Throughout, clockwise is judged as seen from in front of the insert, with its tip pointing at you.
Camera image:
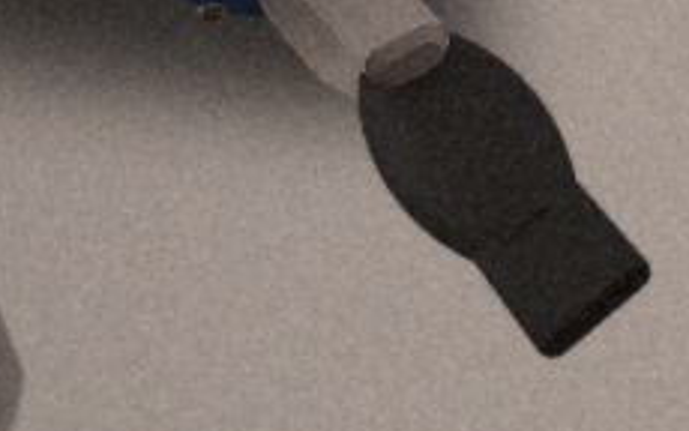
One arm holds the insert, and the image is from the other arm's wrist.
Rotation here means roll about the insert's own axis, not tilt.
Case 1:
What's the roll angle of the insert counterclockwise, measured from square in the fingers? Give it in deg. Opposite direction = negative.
13
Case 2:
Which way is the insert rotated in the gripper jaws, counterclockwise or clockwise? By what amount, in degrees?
13 deg counterclockwise
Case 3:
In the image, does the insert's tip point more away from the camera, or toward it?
Toward
